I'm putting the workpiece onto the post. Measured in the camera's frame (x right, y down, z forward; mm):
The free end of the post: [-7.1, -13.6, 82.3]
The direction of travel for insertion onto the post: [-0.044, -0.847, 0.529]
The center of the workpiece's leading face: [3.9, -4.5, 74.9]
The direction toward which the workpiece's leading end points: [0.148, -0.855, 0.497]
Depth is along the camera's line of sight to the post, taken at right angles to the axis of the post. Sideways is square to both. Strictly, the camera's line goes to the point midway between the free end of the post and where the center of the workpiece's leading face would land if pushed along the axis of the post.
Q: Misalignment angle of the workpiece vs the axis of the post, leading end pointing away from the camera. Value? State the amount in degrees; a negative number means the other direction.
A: -2
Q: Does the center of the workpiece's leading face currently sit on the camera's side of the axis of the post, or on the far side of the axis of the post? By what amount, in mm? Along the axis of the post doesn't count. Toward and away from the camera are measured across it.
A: 1.4 mm to the camera's side
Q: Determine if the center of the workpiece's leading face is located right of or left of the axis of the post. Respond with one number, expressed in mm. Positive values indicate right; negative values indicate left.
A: 10.4
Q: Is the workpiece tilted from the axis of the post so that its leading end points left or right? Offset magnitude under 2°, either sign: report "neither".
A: Right
